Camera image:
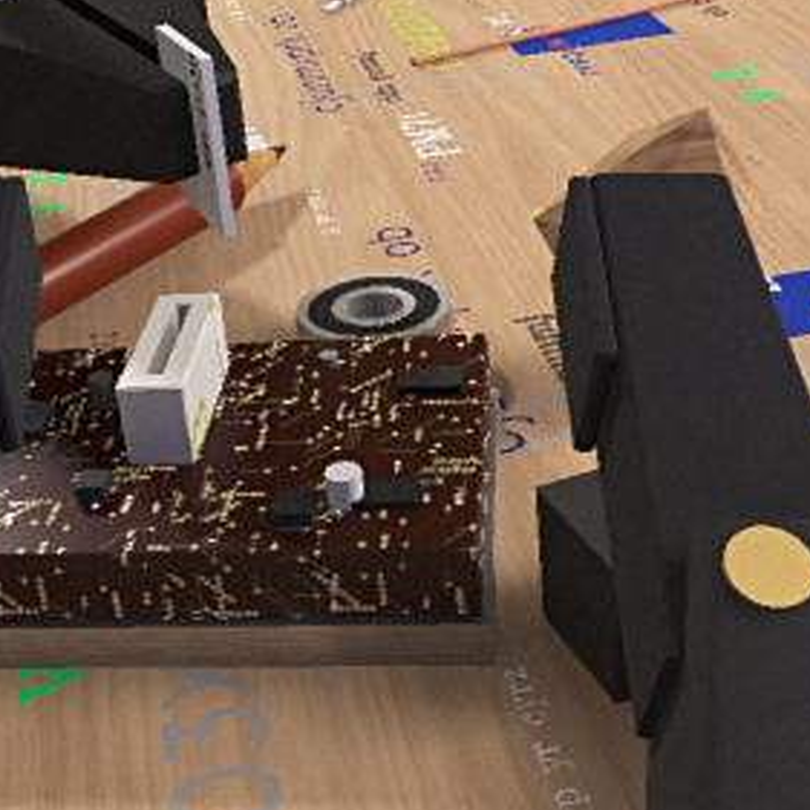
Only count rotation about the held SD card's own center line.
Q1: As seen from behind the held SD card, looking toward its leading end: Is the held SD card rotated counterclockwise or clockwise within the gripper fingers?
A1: clockwise
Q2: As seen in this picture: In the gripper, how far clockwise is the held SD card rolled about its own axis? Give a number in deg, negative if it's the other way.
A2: 10
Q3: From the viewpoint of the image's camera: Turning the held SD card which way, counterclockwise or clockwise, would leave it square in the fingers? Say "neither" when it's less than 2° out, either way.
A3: counterclockwise
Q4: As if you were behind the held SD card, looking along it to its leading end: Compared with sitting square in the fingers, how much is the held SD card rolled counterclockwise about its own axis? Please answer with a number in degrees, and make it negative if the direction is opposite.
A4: -10
